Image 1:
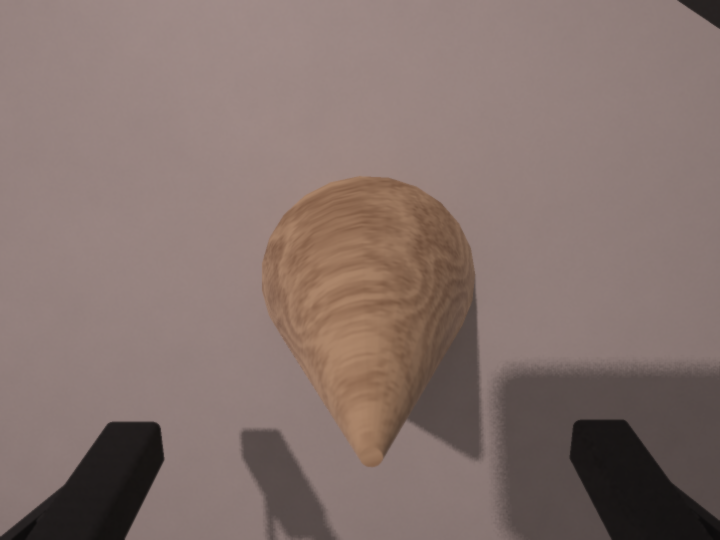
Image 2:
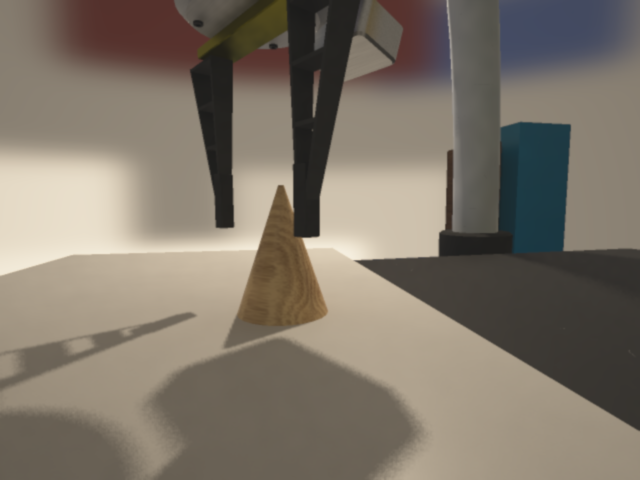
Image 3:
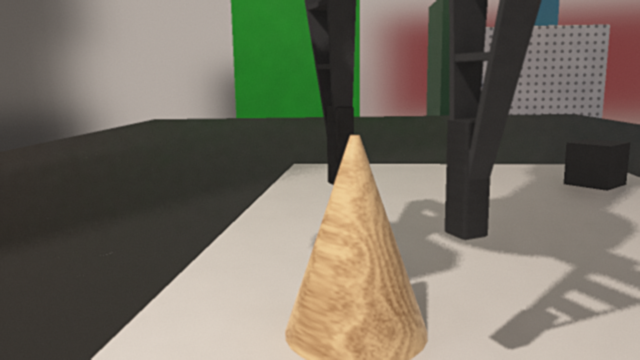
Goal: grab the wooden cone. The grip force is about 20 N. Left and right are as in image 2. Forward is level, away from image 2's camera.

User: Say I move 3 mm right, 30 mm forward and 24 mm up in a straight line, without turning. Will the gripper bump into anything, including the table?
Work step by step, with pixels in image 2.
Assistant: Path of the gripper's tip: [259, 231] to [272, 188]
Height above the table: 45 mm to 69 mm
Nothing is in the way.
Answer: No.
